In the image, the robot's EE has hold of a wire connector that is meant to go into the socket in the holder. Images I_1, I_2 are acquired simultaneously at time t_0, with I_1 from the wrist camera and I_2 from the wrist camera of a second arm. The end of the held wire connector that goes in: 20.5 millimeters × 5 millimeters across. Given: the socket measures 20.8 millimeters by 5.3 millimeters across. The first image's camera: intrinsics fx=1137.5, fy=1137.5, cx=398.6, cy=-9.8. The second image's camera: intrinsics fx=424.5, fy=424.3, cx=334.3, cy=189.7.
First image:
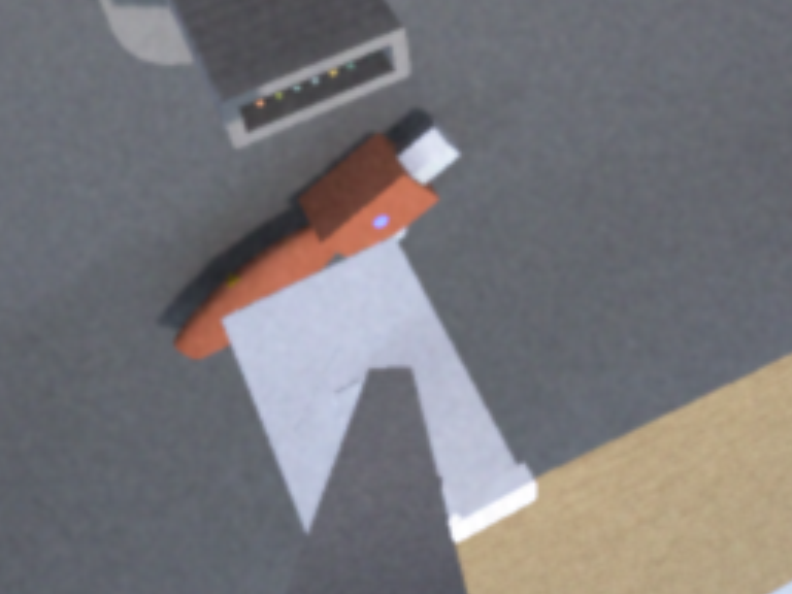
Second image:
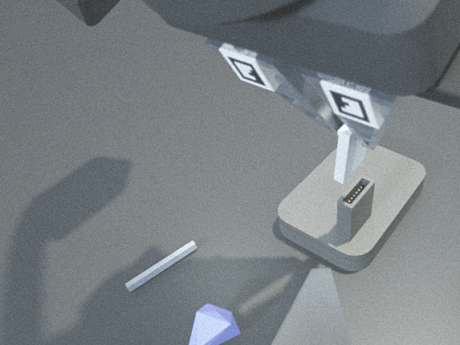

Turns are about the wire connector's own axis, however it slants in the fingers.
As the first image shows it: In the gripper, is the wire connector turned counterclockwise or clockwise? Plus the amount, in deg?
4.1° counterclockwise
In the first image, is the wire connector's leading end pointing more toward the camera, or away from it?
Away
